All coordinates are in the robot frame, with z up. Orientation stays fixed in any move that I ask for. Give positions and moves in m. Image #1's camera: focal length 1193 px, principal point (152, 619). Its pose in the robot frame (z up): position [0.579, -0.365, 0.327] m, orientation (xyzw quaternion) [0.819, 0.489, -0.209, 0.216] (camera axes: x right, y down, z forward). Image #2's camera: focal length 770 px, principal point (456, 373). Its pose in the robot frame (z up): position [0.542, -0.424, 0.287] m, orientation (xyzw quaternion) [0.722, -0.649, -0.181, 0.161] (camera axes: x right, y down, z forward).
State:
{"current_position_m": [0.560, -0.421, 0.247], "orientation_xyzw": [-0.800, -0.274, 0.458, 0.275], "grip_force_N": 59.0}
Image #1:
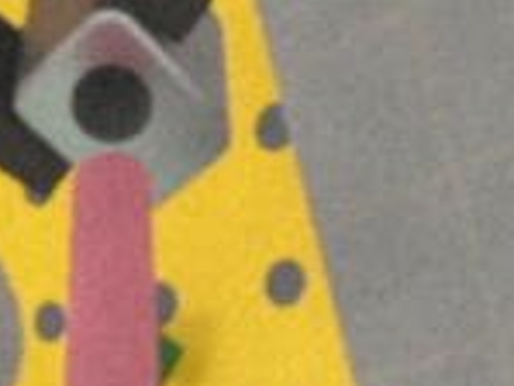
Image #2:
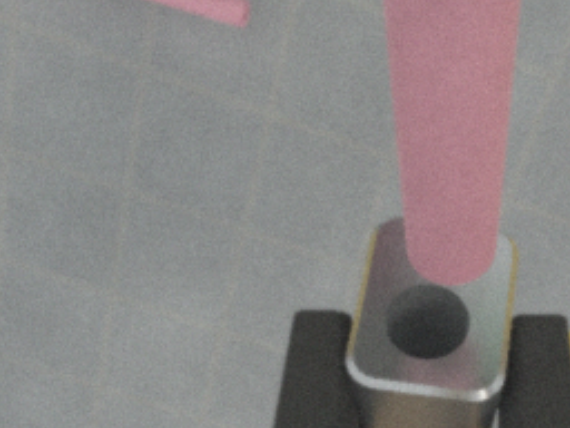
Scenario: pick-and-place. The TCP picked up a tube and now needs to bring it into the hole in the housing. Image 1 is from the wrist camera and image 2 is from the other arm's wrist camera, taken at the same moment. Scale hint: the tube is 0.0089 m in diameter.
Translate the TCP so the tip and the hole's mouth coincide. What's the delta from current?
[-0.011, 0.002, -0.006]
